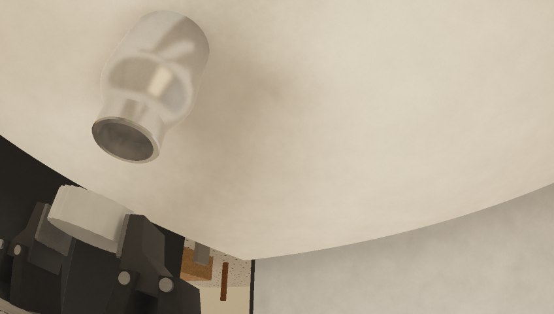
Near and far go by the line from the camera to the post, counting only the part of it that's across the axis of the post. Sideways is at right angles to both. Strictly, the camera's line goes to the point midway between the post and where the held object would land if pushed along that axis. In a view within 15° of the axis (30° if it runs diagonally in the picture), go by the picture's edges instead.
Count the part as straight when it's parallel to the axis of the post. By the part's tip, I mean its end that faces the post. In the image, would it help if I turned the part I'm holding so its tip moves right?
No

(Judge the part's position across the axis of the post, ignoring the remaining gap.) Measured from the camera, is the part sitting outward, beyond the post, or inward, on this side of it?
Outward

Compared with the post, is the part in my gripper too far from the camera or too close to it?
It's too far from the camera.

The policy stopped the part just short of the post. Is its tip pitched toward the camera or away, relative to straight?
Its tip is pitched toward the camera.

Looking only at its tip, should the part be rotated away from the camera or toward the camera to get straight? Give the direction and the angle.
Away from the camera, 4°
